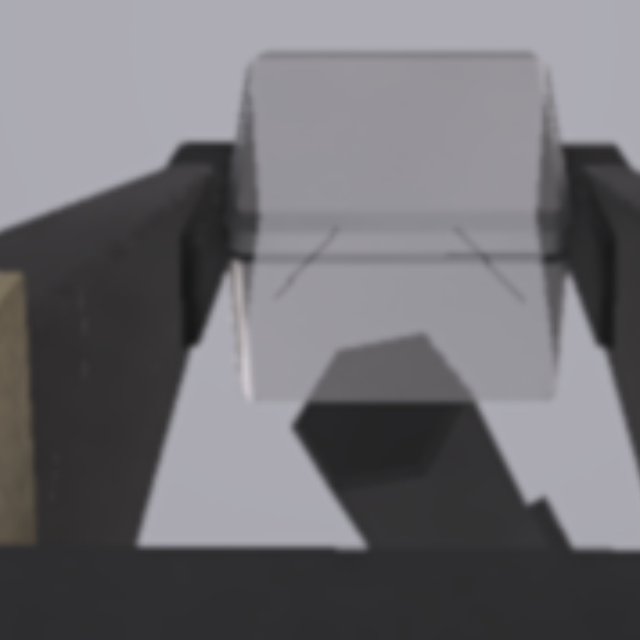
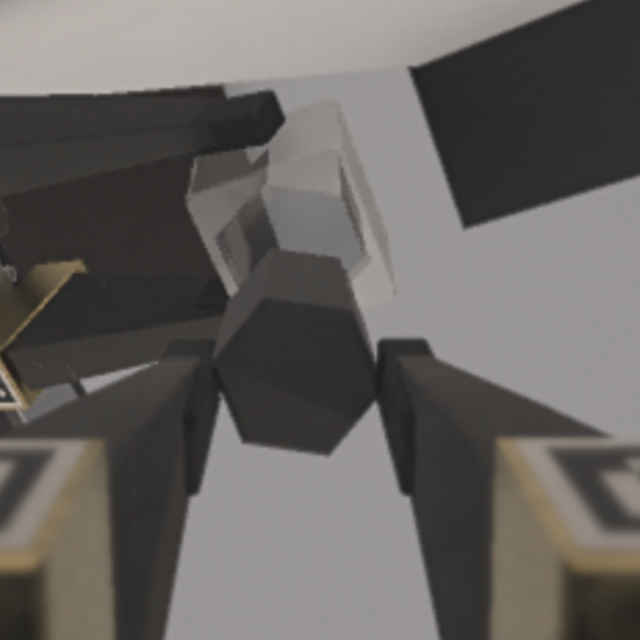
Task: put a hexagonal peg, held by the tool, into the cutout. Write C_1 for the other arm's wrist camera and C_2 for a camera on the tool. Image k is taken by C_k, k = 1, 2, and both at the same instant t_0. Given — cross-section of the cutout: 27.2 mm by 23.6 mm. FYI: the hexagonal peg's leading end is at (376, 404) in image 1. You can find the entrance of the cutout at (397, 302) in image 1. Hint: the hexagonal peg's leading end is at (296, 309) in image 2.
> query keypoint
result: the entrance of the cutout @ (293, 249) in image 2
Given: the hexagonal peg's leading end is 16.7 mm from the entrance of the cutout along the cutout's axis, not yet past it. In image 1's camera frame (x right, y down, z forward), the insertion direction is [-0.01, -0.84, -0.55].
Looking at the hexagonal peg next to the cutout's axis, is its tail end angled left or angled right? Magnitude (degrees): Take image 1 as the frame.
right, 19 deg

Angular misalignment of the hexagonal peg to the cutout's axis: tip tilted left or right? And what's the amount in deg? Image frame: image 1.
left, 19 deg

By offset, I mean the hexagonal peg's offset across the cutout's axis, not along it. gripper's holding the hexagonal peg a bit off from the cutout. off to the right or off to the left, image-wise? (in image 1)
to the left

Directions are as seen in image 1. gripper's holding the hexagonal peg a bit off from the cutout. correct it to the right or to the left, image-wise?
to the right

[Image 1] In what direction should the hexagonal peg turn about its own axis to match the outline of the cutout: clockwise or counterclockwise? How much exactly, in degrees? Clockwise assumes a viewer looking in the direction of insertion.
clockwise, 1 deg

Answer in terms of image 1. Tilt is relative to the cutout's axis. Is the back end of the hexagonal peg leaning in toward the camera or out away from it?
away

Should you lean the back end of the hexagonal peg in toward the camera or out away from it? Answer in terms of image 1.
toward

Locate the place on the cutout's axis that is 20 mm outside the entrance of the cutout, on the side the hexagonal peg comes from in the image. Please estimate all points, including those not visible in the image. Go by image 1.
(397, 421)

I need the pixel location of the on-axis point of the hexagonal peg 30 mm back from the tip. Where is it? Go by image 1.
(448, 529)

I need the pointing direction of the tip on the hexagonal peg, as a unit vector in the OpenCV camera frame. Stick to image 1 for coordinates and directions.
[-0.33, -0.72, -0.61]

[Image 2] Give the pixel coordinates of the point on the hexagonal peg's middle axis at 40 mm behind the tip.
(296, 373)

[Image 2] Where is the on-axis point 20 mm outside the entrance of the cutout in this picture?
(292, 306)

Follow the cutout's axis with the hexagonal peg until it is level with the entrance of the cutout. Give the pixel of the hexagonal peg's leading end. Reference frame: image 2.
(296, 261)

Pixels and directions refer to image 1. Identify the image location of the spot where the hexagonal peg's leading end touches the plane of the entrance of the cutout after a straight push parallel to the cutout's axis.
(375, 304)
